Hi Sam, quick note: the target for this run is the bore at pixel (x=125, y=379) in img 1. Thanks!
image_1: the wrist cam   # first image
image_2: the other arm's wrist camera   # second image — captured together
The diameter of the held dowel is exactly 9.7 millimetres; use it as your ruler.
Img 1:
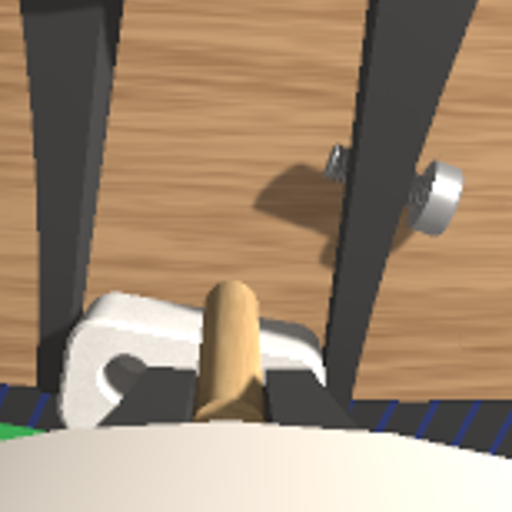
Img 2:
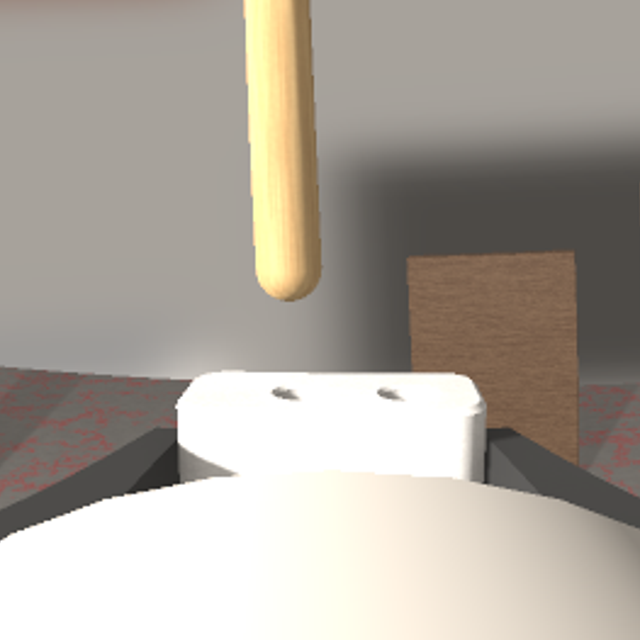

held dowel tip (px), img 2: [290, 300]
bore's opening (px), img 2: [409, 392]
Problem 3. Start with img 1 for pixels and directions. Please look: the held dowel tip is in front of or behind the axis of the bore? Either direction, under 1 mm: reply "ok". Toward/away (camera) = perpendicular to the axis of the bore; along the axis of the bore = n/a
in front
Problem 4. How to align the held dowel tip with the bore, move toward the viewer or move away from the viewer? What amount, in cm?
2.96 cm away
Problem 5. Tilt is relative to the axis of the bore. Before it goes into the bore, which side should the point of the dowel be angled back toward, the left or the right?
It should be angled back toward the right.
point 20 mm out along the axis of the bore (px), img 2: [410, 284]
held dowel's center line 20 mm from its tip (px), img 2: [284, 165]
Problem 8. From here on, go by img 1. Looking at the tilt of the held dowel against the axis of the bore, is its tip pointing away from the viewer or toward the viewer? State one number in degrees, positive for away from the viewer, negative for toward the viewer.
+1
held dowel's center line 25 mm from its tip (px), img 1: [230, 335]
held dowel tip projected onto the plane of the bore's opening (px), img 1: [235, 274]
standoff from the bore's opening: 2.14 cm
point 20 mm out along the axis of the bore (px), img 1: [111, 410]
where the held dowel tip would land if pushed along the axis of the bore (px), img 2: [291, 437]
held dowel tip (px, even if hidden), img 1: [230, 299]
